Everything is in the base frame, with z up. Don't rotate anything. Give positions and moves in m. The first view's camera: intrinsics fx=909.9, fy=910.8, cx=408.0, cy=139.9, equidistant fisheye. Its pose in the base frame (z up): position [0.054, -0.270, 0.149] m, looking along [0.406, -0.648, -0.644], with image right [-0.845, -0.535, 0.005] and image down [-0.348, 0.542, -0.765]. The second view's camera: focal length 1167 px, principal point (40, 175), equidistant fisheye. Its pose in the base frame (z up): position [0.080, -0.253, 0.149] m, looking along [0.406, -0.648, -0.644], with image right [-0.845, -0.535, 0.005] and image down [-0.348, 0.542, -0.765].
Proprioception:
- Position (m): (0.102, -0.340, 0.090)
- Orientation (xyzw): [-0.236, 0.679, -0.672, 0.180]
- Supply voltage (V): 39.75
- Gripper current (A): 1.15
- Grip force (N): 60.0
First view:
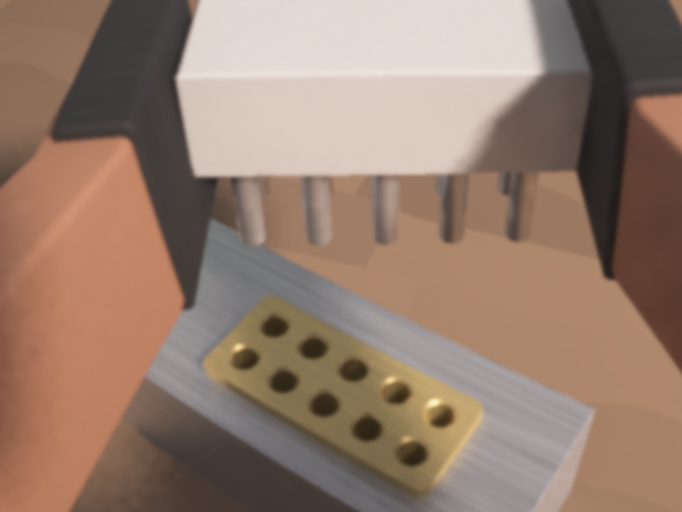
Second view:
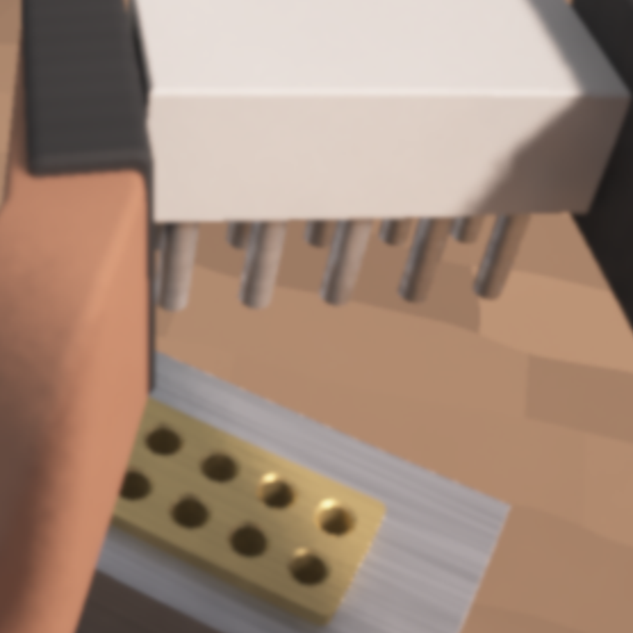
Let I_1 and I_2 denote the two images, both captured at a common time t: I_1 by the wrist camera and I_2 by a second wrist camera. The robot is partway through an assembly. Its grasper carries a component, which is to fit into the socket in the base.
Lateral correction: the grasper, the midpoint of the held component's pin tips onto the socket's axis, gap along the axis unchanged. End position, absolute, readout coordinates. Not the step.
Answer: (0.109, -0.337, 0.090)

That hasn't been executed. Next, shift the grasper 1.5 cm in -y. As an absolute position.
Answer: (0.102, -0.355, 0.090)
